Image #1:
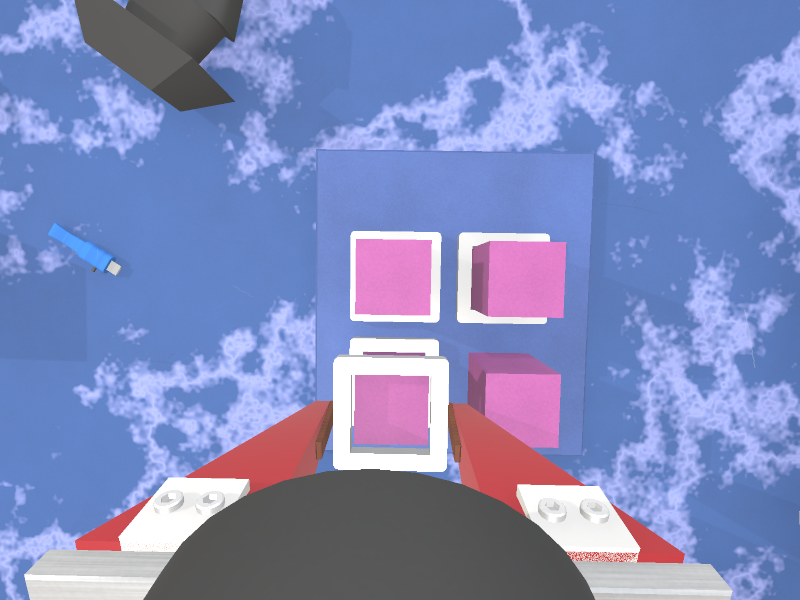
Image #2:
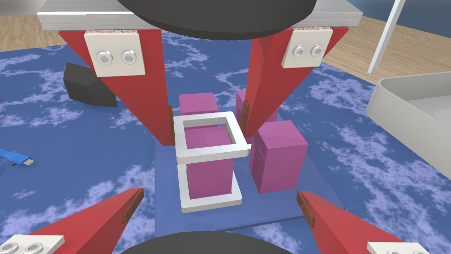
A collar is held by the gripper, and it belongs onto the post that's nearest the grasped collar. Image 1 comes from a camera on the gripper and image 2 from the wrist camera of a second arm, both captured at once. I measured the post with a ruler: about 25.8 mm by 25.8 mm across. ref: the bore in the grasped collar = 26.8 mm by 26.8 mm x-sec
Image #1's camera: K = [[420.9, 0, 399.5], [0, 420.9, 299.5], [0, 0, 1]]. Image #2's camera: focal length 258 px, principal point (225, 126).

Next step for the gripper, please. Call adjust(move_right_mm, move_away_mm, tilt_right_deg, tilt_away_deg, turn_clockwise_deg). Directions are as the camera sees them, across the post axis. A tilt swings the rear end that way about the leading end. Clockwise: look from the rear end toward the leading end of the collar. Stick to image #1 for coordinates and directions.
adjust(0.0, 0.0, 0, 0, 0)
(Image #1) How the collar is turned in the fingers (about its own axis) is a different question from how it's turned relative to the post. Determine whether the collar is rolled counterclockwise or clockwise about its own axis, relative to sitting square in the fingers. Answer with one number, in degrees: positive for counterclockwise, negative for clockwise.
0
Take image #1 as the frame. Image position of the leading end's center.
(391, 409)
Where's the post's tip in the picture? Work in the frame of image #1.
(391, 408)
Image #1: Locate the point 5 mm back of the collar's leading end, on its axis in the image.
(390, 414)
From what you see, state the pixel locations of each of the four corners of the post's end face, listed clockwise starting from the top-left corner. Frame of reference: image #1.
(354, 371), (429, 372), (427, 445), (353, 443)
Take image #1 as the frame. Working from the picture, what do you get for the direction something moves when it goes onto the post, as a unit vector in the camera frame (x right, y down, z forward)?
[0.01, -0.06, 1.00]
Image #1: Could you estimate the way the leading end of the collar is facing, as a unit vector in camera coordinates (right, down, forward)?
[0.02, -0.06, 1.00]
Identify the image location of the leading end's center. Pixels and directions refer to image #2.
(208, 138)
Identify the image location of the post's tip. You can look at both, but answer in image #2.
(208, 140)
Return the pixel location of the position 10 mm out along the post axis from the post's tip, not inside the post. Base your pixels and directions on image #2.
(208, 126)
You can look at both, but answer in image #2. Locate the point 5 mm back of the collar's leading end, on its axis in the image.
(208, 131)
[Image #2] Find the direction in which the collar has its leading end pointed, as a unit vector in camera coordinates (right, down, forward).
[-0.04, 0.81, 0.59]
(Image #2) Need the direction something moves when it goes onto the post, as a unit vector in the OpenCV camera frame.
[-0.05, 0.81, 0.58]
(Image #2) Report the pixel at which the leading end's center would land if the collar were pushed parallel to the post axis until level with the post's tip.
(208, 140)
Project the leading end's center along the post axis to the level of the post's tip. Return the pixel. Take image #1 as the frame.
(391, 408)
